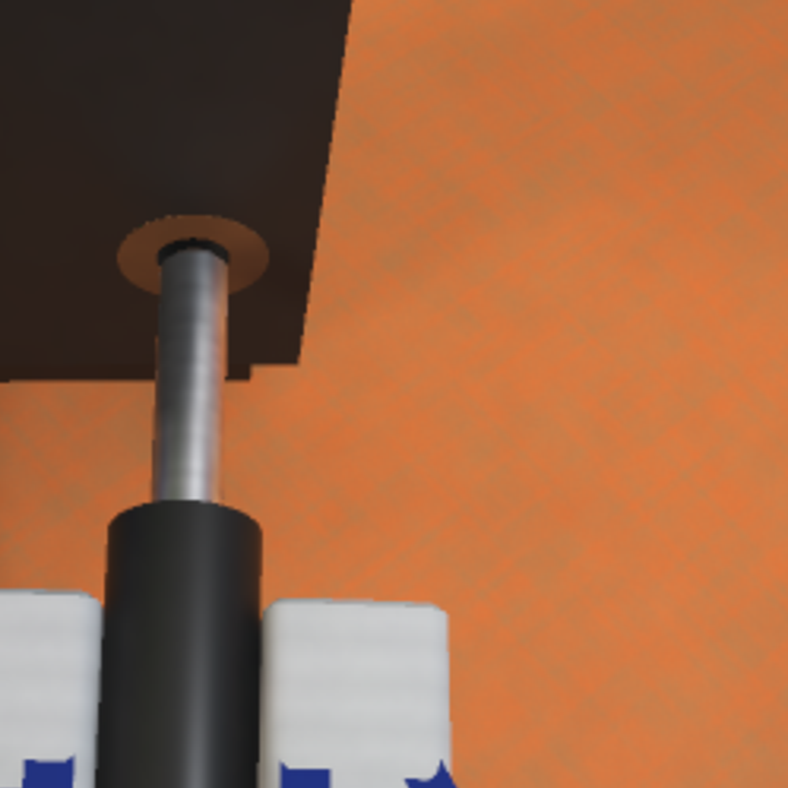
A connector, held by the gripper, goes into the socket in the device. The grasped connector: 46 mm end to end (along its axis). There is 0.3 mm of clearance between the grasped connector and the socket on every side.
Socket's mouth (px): (193, 258)
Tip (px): (194, 261)
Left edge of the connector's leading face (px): (171, 261)
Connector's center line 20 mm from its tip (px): (183, 567)
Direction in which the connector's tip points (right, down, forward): [0.02, -0.95, 0.31]
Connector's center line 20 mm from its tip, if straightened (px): (197, 567)
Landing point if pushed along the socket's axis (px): (194, 231)

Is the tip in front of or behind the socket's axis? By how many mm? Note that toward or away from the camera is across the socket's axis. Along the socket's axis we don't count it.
3 mm in front

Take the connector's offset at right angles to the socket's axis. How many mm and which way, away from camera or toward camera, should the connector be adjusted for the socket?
3 mm away from the camera.

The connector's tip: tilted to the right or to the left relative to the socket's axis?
Right

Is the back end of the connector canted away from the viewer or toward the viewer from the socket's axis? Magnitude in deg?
0°

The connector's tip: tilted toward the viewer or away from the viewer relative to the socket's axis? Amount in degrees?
0°
